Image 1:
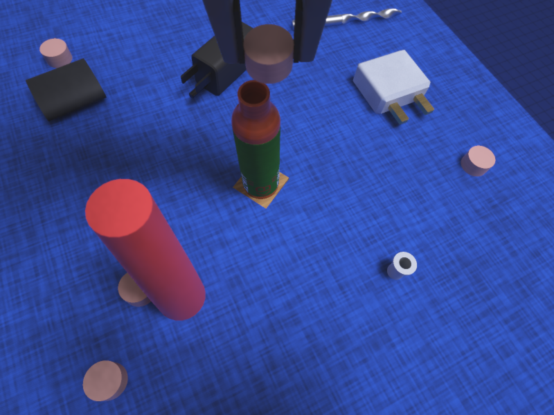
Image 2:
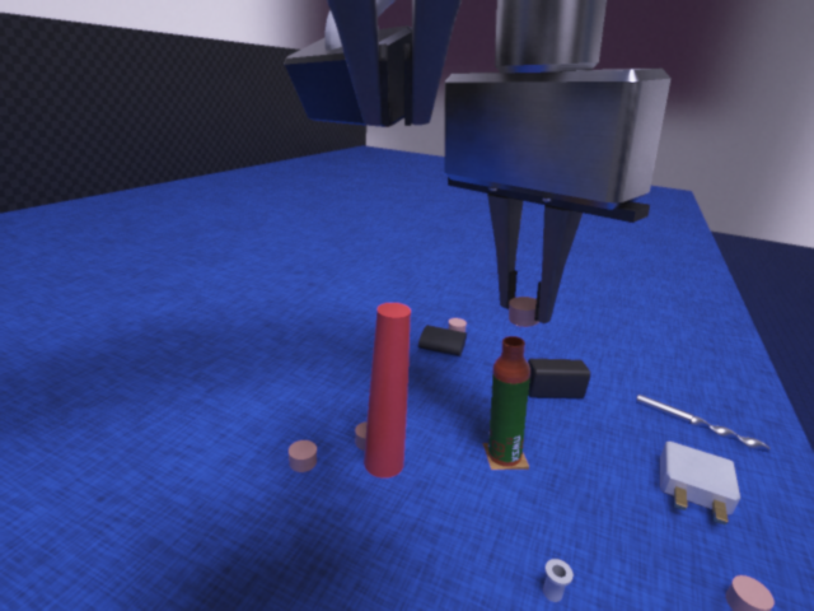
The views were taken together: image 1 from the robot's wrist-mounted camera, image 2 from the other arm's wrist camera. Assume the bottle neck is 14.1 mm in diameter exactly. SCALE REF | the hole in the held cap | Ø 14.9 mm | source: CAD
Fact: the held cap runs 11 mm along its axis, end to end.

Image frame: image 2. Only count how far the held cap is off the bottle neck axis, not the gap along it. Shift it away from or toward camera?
Away

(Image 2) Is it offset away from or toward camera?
Toward

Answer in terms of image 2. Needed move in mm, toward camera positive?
-4.7 mm

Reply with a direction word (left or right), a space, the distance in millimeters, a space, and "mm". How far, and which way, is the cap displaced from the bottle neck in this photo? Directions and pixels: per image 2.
right 5.1 mm

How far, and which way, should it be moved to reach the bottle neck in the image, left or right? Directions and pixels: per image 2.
5.1 mm left

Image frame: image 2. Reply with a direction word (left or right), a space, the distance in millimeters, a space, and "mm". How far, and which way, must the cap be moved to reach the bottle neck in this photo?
left 5.1 mm
